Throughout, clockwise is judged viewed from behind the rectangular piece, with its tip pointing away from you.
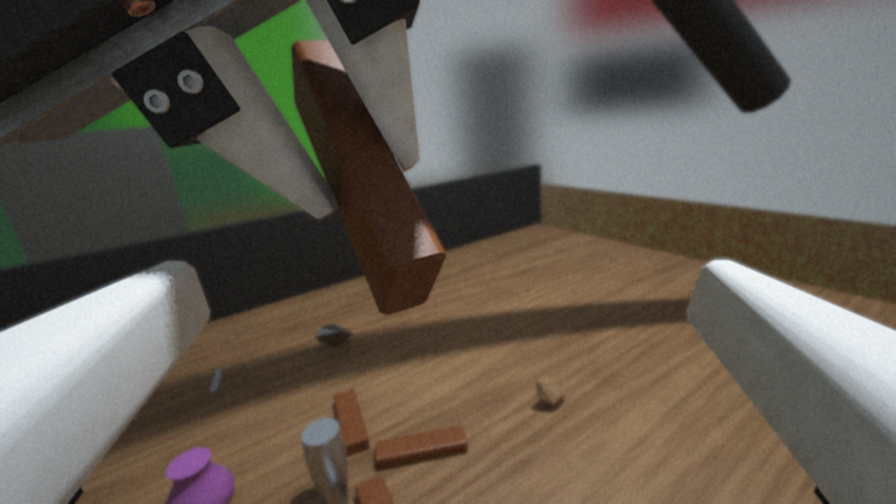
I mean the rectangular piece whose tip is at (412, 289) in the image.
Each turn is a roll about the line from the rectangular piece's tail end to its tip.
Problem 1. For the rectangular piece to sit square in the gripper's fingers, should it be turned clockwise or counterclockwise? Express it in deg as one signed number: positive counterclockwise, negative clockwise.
-31
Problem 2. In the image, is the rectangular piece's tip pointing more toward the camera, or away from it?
Toward
